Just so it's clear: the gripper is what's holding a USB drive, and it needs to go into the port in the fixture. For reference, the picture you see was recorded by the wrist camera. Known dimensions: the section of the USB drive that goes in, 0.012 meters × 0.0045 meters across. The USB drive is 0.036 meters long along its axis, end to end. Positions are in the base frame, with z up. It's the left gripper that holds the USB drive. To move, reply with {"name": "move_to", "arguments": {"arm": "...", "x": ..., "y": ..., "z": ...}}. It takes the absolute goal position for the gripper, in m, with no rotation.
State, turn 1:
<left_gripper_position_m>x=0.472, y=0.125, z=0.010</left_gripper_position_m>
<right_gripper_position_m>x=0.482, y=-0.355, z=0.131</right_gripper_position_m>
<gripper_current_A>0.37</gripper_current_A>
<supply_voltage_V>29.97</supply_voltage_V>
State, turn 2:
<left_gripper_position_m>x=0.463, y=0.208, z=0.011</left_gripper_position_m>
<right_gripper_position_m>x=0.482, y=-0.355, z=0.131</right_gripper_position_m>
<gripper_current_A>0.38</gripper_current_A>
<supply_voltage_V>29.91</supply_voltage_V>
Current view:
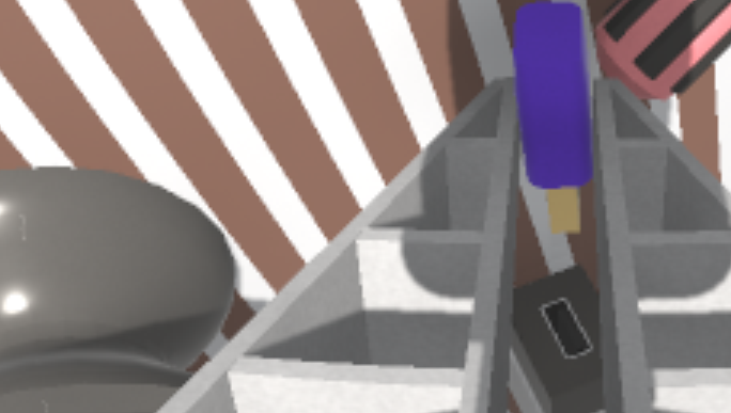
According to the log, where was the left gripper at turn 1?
x=0.472, y=0.125, z=0.010
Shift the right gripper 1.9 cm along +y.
{"name": "move_to", "arguments": {"arm": "right", "x": 0.482, "y": -0.336, "z": 0.131}}
